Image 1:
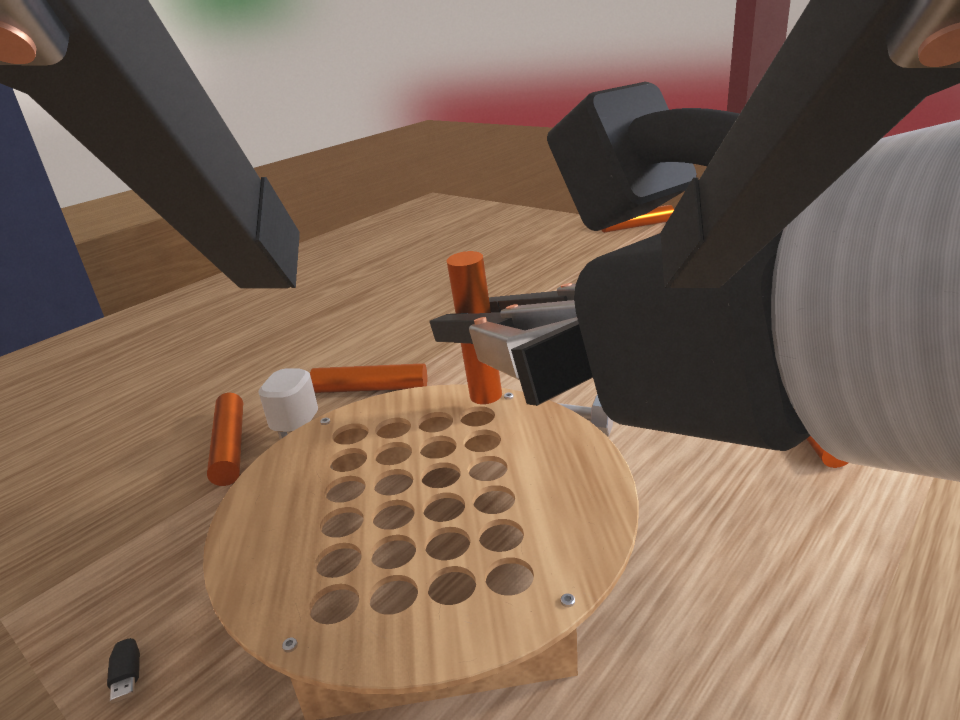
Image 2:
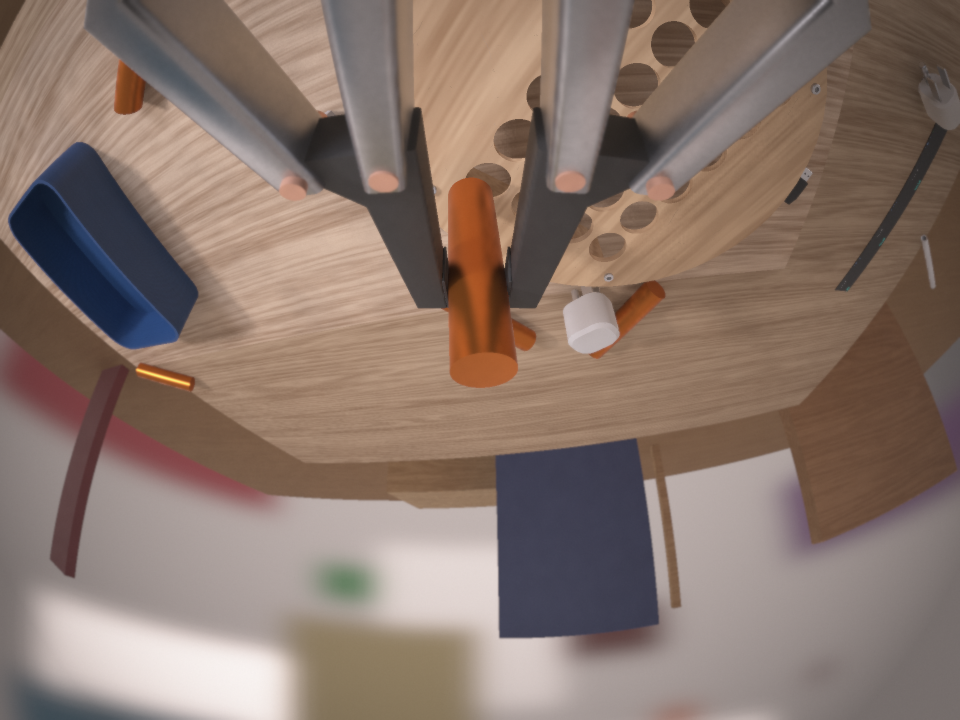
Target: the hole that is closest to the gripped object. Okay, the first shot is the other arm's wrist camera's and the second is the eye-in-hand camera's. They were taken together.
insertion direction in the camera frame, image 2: [-0.01, -0.83, 0.56]
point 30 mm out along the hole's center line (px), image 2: (490, 231)
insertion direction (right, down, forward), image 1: [0.08, 0.87, 0.49]
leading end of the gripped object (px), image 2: (470, 196)
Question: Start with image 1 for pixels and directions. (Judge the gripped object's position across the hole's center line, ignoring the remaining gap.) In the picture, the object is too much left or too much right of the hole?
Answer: Too much right
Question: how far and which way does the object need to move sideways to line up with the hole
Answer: 5.4 mm left
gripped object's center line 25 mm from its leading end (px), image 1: (479, 351)
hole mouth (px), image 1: (477, 416)
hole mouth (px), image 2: (488, 182)
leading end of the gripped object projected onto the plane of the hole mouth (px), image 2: (470, 183)
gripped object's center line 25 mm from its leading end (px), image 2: (473, 240)
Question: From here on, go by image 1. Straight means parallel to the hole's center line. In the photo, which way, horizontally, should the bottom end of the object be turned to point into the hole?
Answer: Left
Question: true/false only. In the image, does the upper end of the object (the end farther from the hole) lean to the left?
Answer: true
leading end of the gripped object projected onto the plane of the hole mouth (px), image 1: (487, 410)
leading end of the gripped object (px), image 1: (486, 394)
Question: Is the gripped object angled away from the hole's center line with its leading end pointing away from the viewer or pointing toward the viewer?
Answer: away
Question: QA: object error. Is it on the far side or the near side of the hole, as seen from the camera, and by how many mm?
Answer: Far side, 3.8 mm
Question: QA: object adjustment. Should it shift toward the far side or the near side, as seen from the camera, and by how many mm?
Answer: Near side, 3.8 mm
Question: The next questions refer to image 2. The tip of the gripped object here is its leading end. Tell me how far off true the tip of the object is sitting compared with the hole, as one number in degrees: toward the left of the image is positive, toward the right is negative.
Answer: 3°
